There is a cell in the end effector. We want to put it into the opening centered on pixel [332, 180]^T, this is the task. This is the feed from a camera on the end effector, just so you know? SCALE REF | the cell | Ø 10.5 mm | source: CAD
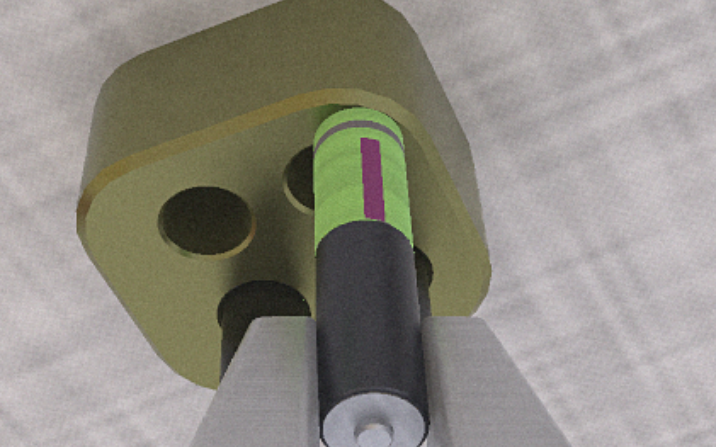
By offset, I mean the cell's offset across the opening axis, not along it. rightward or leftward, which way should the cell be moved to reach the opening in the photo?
leftward
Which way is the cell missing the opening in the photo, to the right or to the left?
It's missing it to the right.
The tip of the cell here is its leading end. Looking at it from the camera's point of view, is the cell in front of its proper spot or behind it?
front
